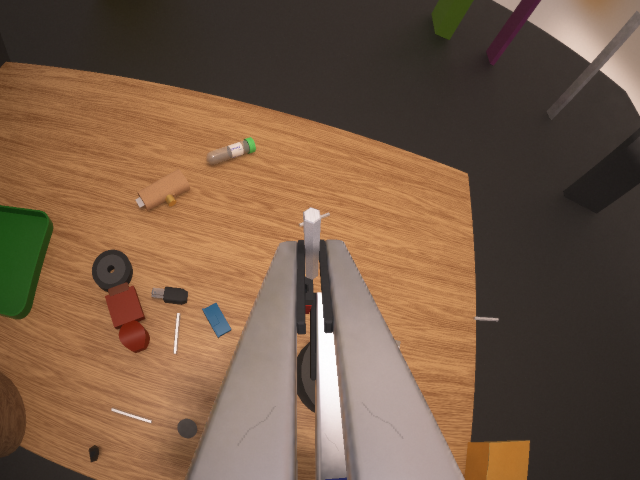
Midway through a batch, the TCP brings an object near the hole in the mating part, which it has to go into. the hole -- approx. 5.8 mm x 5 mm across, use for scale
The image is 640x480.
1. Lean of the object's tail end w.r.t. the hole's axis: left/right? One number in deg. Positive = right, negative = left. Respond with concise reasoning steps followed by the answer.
Tip at (311, 273)
30 mm back along its center line: (311, 241)
If it were straight, that would be at (320, 237)
The difference has a component of 7.9 px left
At about 3.18 px/mm, that's 7.9 / 3.18 = 2.5 mm
Its tail end leans asin(2.5 / 30) = 5° that way, so its tip points right
=> -5

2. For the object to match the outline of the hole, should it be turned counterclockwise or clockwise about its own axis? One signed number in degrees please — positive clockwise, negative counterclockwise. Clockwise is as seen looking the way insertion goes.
7

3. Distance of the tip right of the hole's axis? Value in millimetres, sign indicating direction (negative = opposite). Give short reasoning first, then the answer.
Tip at (311, 273), hole at (301, 287)
Gap along the axis ≈ 17.5 mm
Pushed straight in, it lands at (307, 288)
Its miss has a component of 5.8 px right
Scale that way ≈ 2.31 px/mm
Offset = 5.8 / 2.31 = 2.5 mm
=> 2.5

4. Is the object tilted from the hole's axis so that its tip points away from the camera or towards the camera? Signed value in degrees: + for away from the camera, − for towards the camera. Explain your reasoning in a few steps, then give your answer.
Tip at (311, 273)
30 mm back along its center line: (311, 241)
If it were straight, that would be at (320, 237)
The difference has a component of 5.6 px towards the camera
At about 2.81 px/mm, that's 5.6 / 2.81 = 2.0 mm
Its tail end leans asin(2.0 / 30) = 4° that way, so its tip points away from the camera
=> 4
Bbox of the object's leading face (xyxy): [305, 267, 317, 279]
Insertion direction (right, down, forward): [-0.12, 0.46, 0.88]
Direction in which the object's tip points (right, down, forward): [-0.02, 0.42, 0.91]
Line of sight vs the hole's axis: 20°
